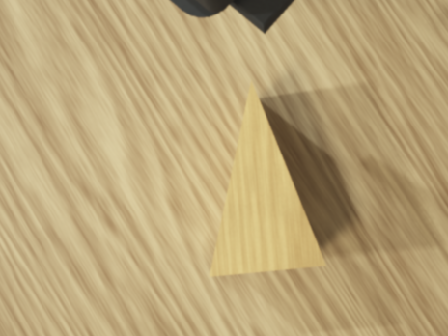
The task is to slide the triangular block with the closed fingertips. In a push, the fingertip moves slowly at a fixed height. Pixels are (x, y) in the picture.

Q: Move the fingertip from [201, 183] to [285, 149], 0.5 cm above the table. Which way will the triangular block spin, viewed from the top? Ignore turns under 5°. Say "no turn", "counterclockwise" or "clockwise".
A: clockwise
